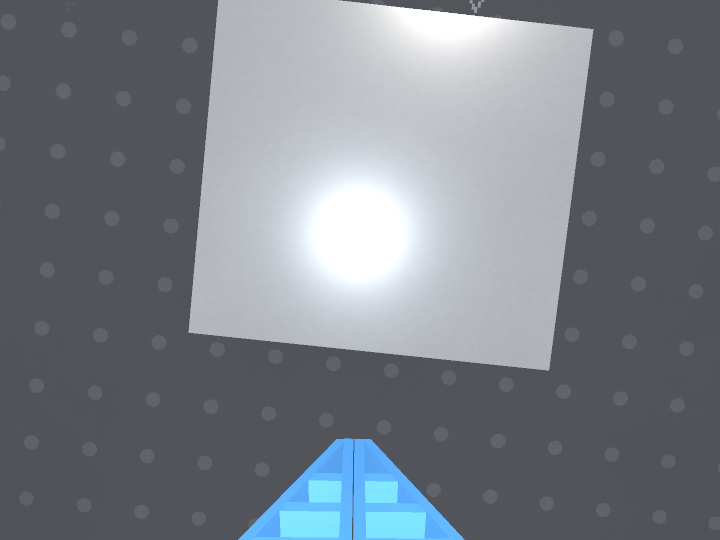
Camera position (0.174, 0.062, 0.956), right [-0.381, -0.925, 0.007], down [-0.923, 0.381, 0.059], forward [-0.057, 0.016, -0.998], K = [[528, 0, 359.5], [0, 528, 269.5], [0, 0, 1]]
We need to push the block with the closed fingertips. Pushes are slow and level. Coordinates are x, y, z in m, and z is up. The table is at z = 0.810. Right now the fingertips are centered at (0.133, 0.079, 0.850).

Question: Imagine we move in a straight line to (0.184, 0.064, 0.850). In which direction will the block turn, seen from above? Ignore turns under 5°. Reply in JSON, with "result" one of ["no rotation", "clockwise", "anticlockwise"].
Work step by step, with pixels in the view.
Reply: The push goes from (353, 455) to (327, 199).
In the view, it goes mostly up.
The center of mass is at (377, 201).
The push's line passes left of the center of mass.
Pushing up, left of the center of mass, turns it clockwise.
Answer: {"result": "clockwise"}

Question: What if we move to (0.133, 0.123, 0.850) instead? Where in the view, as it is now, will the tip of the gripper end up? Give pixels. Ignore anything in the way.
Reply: (161, 533)

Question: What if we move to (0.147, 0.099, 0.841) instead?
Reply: (248, 417)

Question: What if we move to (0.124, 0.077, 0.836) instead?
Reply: (379, 462)

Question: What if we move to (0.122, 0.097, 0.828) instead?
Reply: (305, 489)
